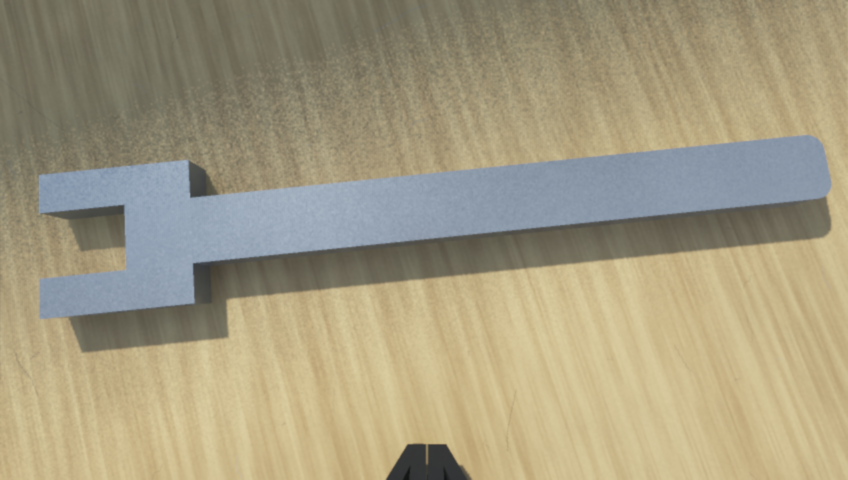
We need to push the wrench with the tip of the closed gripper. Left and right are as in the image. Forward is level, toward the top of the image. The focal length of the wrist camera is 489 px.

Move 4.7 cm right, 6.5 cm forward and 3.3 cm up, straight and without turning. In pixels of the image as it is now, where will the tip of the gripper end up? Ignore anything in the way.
(692, 157)

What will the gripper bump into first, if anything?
Nothing
